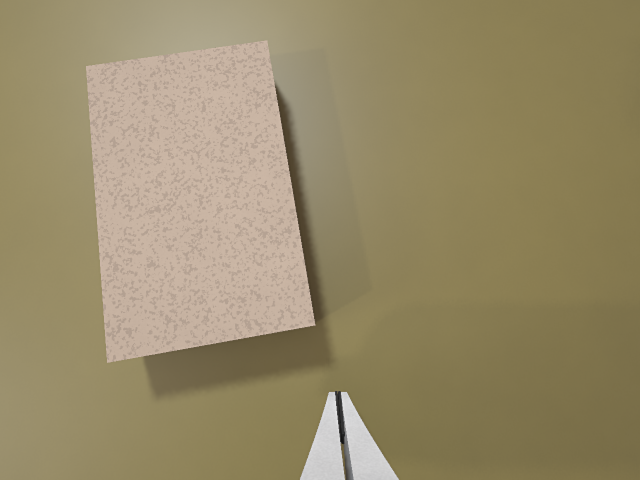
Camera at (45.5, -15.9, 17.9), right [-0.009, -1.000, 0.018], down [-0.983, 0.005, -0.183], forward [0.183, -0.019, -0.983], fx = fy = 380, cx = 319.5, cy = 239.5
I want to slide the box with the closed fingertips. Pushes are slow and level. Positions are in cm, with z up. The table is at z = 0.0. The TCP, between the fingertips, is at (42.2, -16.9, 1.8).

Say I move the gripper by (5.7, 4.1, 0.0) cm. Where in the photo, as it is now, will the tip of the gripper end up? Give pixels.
(239, 255)

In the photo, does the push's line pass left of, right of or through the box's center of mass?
Through it

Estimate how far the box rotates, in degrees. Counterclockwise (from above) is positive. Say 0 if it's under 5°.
0
